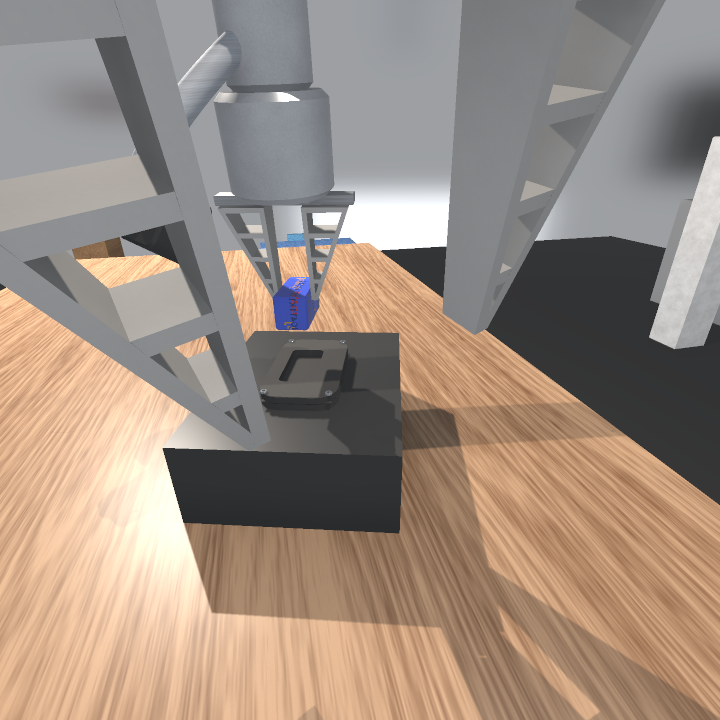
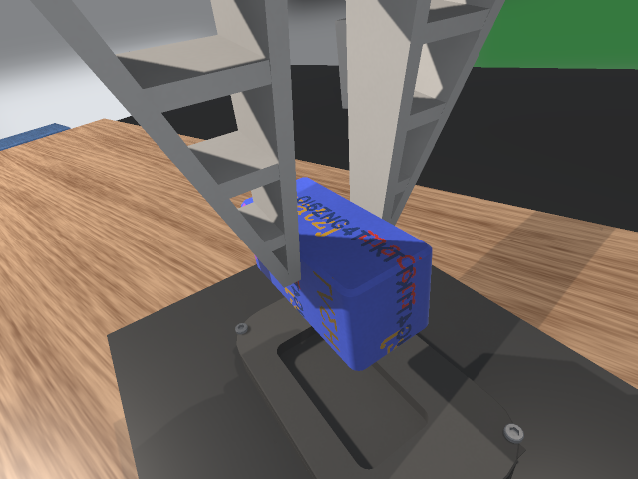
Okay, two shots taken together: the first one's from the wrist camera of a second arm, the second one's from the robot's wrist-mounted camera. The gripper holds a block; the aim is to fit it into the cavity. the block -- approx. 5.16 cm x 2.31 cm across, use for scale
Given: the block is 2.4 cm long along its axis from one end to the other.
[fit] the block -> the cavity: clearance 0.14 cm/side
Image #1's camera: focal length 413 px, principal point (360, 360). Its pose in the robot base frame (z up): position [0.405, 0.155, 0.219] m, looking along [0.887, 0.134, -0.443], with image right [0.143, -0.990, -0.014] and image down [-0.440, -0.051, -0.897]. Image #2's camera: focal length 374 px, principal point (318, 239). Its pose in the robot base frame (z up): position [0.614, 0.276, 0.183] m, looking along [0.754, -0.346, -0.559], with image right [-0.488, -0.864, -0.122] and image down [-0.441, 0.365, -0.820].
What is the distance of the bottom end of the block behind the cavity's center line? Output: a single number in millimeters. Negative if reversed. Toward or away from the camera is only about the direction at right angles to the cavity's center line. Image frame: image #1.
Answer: +1
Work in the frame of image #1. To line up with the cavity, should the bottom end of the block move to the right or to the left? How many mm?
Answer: 1 mm left
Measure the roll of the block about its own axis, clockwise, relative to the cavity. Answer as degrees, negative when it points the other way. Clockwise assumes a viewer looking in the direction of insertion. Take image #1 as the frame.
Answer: 0
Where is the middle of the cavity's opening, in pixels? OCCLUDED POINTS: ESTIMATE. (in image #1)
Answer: (302, 364)
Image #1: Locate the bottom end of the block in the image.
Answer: (299, 317)
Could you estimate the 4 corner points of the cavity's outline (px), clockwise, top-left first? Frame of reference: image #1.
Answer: (293, 349), (324, 350), (312, 381), (277, 381)
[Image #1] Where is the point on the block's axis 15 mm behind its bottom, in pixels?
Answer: (297, 298)
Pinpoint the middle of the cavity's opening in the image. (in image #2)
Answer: (344, 379)
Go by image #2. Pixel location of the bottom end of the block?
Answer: (332, 292)
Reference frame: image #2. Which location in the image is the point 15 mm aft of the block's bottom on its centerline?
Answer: (326, 248)
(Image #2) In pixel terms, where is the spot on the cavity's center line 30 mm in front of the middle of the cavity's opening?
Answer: (335, 316)
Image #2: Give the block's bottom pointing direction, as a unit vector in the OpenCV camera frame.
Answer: [0.12, 0.82, 0.56]
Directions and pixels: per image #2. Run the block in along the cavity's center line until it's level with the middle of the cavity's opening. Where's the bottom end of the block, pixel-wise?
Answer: (343, 377)
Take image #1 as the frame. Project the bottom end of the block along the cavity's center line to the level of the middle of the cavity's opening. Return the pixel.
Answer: (303, 364)
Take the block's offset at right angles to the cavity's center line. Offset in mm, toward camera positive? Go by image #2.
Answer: -1 mm
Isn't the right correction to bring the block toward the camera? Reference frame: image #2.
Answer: Yes
